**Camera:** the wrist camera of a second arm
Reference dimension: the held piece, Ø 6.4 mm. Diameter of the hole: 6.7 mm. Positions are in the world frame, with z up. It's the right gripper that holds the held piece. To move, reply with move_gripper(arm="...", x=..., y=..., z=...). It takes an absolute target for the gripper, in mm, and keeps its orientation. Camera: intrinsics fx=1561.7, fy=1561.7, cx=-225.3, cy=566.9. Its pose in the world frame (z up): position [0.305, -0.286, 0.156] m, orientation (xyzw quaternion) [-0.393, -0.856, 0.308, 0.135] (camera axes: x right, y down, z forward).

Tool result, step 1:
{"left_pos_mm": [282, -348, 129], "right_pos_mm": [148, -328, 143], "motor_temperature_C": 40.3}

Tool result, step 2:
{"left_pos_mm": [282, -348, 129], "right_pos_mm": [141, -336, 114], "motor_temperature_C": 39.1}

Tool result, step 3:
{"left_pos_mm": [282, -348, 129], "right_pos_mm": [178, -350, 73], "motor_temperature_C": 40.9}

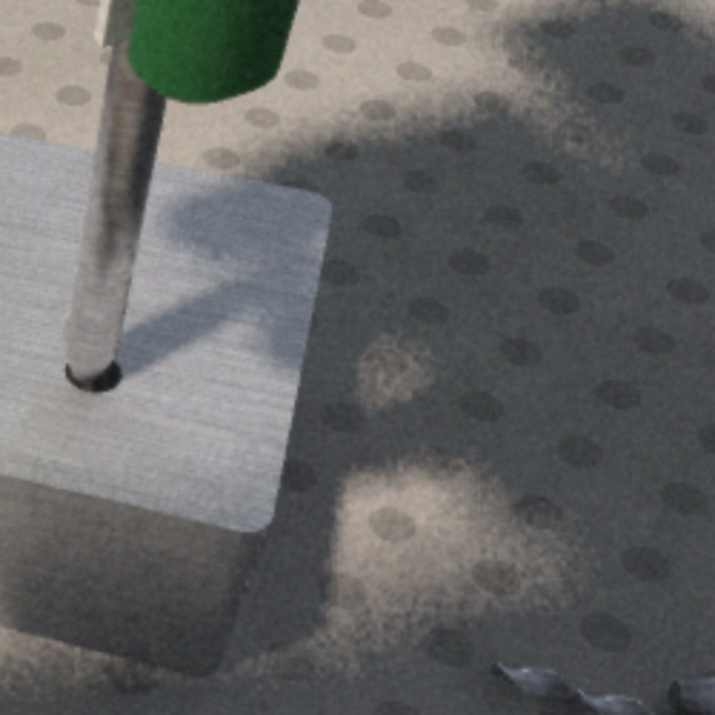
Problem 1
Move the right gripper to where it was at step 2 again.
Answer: move_gripper(arm="right", x=141, y=-336, z=114)
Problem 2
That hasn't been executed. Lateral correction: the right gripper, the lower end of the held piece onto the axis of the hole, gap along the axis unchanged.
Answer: move_gripper(arm="right", x=177, y=-349, z=73)
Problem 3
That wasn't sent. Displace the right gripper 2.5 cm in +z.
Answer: move_gripper(arm="right", x=178, y=-350, z=98)
